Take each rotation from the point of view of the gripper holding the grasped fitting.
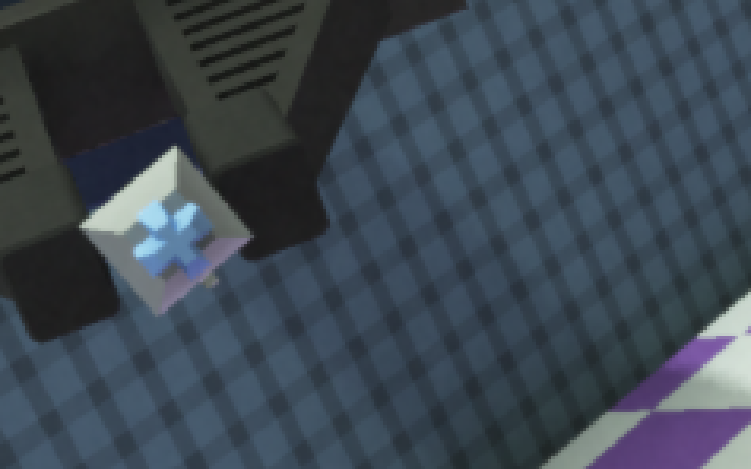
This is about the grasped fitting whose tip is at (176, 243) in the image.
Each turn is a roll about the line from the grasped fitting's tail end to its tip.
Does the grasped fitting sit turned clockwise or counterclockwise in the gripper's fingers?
Clockwise
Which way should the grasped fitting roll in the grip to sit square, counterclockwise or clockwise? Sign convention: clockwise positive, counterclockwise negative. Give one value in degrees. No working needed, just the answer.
-19
